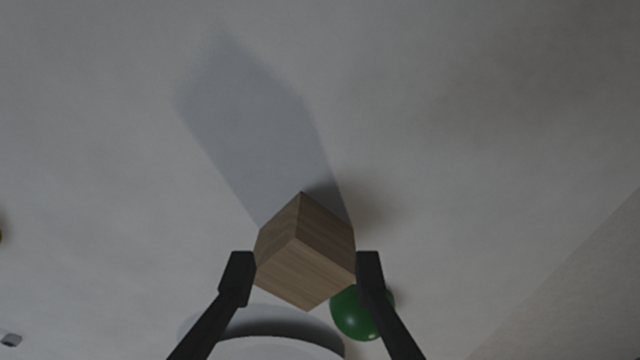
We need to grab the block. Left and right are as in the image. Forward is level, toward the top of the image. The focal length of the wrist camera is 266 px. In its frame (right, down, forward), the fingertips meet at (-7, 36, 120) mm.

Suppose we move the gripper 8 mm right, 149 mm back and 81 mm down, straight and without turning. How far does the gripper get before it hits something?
About 82 mm

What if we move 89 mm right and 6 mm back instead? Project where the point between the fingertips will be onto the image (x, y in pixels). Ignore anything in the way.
(498, 271)

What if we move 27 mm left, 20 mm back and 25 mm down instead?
(261, 249)

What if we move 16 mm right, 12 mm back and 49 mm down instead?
(335, 212)

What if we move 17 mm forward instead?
(303, 232)

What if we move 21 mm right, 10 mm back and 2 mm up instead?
(350, 278)

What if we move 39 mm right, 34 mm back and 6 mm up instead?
(383, 317)

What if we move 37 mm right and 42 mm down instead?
(373, 204)

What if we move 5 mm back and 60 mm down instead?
(311, 192)
